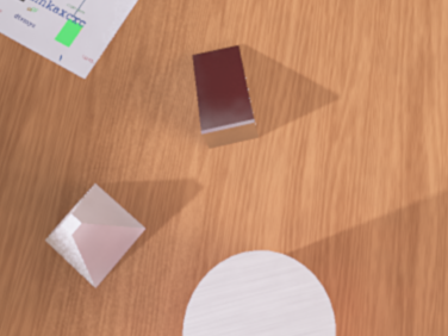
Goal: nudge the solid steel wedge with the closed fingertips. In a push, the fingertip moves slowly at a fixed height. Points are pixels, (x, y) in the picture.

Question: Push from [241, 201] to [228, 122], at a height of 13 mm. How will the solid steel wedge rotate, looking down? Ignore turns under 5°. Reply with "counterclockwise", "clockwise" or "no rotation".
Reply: no rotation
